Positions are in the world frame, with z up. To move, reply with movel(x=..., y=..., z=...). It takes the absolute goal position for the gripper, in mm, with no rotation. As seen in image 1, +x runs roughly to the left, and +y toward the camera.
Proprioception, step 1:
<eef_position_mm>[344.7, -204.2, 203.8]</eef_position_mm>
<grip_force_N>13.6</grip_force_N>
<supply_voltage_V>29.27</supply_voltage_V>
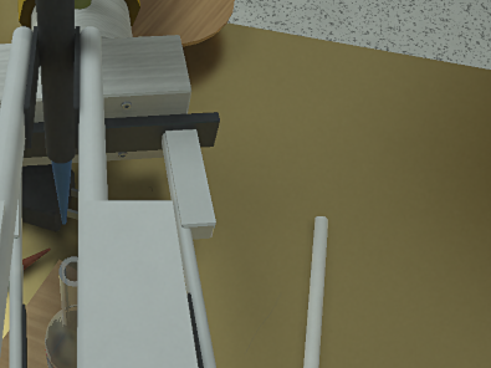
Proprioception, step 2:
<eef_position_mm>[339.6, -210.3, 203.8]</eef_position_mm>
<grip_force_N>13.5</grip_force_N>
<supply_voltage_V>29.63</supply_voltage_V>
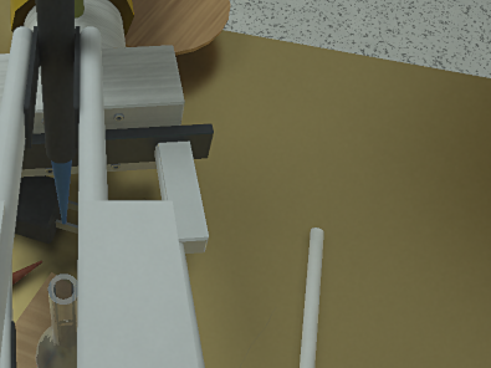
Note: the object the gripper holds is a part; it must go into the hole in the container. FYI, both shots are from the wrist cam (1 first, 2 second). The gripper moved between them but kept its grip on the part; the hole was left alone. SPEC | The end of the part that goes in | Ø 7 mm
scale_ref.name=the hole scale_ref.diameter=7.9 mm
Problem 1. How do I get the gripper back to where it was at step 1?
movel(x=344.7, y=-204.2, z=203.8)
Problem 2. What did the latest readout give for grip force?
13.5 N
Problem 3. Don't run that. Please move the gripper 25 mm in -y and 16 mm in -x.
movel(x=323.6, y=-235.3, z=203.8)
